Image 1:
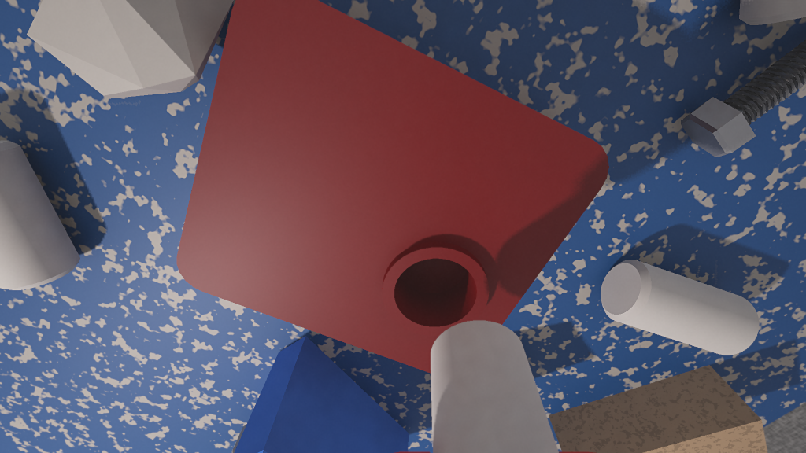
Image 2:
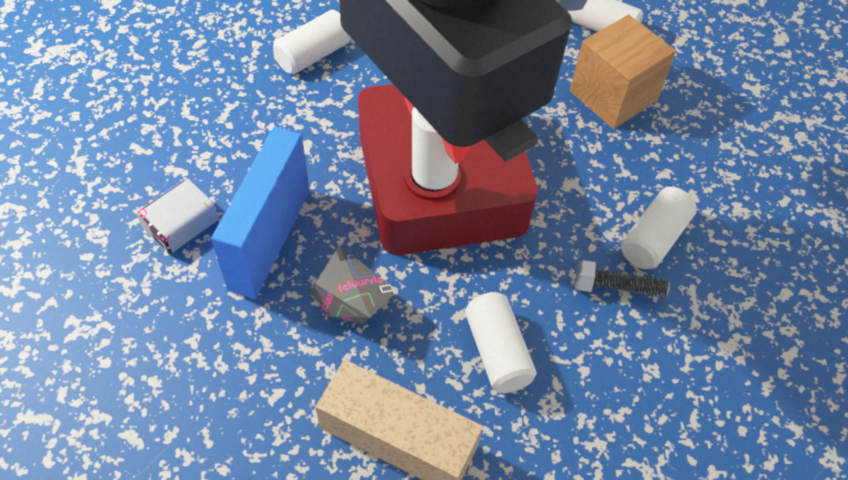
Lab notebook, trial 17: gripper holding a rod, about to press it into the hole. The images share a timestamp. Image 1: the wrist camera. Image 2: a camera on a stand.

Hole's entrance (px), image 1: [435, 294]
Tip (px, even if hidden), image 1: [475, 351]
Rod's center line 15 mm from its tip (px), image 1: [484, 402]
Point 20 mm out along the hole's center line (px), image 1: [440, 345]
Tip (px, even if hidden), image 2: [434, 173]
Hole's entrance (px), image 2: [432, 174]
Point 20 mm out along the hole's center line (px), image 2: [434, 150]
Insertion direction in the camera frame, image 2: [-0.03, 0.55, 0.84]
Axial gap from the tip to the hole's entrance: 0.015 m
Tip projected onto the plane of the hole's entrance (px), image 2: [433, 191]
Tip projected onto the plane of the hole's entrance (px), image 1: [467, 312]
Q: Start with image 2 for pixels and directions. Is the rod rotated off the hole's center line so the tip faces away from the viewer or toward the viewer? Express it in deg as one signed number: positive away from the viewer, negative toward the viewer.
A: -0.9
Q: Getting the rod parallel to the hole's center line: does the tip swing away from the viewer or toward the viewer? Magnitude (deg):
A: 0.9 degrees away
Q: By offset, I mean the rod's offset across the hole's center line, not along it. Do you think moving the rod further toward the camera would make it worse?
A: Yes
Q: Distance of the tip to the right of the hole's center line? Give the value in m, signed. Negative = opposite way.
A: 0.001
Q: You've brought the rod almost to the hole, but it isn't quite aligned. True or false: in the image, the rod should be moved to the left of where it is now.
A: True
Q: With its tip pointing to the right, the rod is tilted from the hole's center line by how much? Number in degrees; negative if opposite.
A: 1.3
